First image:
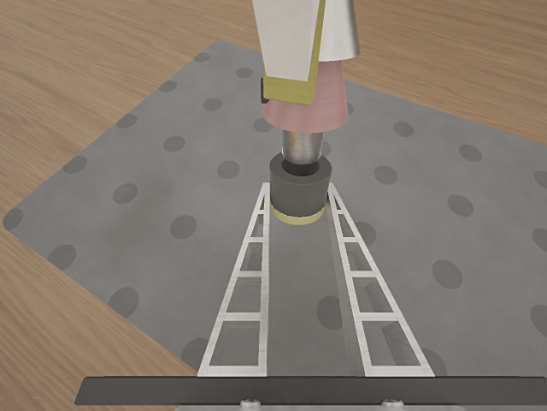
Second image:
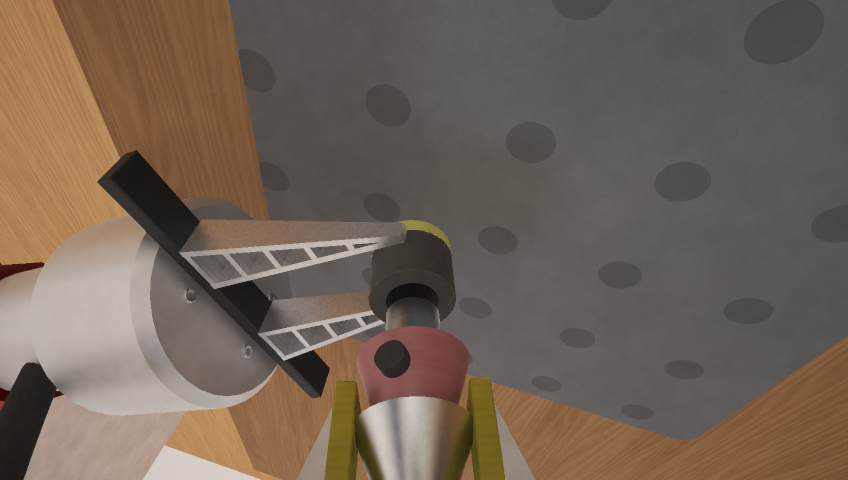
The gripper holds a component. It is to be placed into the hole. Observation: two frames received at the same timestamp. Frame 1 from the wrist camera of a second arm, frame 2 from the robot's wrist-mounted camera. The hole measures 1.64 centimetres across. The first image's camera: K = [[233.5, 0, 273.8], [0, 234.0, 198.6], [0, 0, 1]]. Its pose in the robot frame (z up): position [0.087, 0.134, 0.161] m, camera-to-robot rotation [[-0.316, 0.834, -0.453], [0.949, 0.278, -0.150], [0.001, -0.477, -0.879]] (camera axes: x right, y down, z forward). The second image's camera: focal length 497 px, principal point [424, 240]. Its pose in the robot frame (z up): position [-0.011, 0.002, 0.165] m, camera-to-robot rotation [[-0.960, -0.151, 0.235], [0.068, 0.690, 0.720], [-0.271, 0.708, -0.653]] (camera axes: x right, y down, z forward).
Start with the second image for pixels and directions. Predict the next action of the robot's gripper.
It's lined up and straight, so slide it straight in.
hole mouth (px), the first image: [300, 164]
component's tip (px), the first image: [301, 154]
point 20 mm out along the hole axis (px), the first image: [304, 120]
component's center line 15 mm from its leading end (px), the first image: [304, 119]
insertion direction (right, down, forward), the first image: [0.00, 0.74, 0.68]
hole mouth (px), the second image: [412, 301]
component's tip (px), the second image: [412, 314]
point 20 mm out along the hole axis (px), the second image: [413, 354]
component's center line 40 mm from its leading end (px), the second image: [414, 441]
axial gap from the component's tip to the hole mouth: 5 mm
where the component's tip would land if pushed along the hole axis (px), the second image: [412, 301]
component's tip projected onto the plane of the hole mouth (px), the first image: [300, 164]
